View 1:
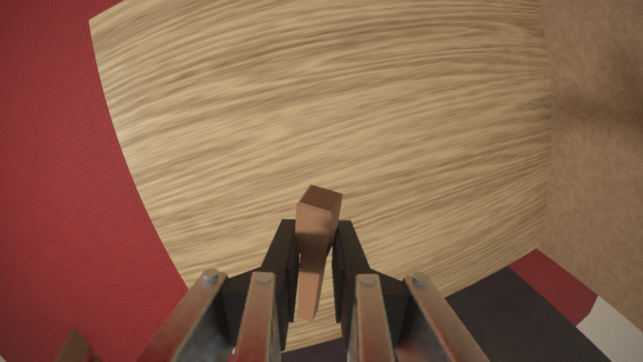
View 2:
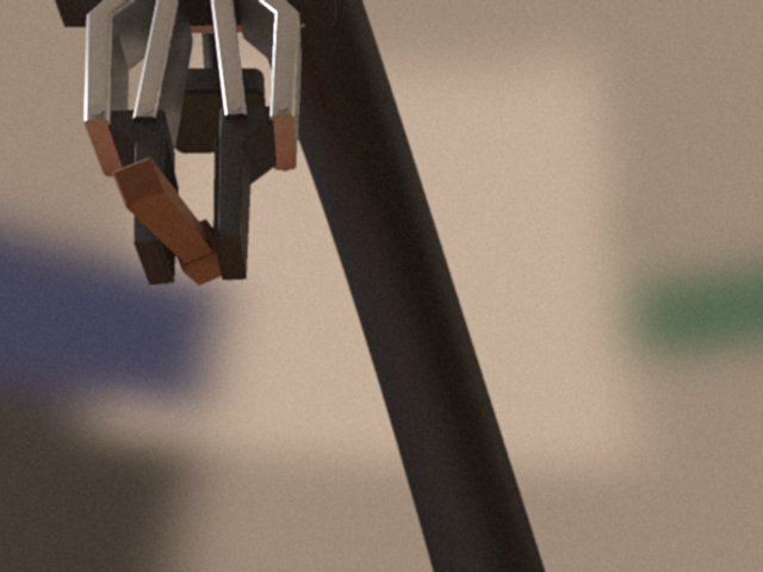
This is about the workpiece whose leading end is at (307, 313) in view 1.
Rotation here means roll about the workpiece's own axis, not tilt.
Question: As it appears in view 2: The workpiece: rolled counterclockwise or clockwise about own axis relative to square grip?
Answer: counterclockwise

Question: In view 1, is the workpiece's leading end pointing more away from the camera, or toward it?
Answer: away

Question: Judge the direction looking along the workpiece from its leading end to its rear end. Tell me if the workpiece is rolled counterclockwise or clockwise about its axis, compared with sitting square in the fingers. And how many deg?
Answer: 20 deg counterclockwise

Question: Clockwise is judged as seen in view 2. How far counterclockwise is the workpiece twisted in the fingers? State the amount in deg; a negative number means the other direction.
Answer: 20

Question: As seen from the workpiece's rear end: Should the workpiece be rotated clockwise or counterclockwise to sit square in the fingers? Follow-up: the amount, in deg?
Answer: 20 deg counterclockwise
